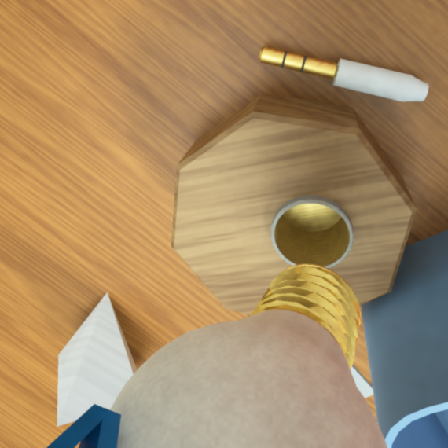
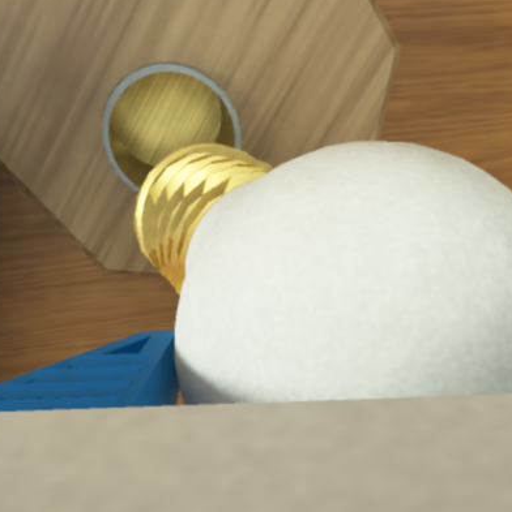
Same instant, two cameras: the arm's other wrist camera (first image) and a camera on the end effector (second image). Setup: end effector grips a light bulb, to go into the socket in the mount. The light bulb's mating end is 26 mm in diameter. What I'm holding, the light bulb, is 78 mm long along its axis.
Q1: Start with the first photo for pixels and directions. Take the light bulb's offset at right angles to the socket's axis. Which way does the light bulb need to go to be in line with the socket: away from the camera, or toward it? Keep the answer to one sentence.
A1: It needs to go away from the camera.
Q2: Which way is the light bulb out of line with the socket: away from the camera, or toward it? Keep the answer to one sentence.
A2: It is out of line toward the camera.
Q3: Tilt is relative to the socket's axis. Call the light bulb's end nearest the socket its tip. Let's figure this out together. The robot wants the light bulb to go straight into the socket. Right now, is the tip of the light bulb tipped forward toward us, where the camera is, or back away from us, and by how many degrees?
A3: Back away from us, 11 degrees.
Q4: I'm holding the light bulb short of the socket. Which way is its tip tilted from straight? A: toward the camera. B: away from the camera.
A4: B
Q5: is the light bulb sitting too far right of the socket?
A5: yes
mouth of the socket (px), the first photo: (311, 236)
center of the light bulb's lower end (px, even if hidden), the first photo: (313, 305)
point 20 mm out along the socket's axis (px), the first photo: (310, 270)
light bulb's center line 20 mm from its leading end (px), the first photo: (295, 349)
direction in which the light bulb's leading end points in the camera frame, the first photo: [0.37, -0.16, 0.92]
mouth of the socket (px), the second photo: (173, 138)
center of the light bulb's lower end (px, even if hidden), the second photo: (204, 214)
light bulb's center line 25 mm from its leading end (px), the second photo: (265, 261)
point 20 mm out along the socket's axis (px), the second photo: (179, 161)
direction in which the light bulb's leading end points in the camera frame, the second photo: [-0.51, -0.46, 0.73]
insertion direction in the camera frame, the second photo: [-0.25, -0.52, 0.82]
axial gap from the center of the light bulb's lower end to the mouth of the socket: 41.7 mm
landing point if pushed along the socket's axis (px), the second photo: (185, 154)
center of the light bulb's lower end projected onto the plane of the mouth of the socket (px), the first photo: (313, 226)
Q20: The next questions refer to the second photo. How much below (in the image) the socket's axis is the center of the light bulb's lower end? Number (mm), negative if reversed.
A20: 3.7
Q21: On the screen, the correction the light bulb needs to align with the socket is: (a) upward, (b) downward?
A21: (a) upward
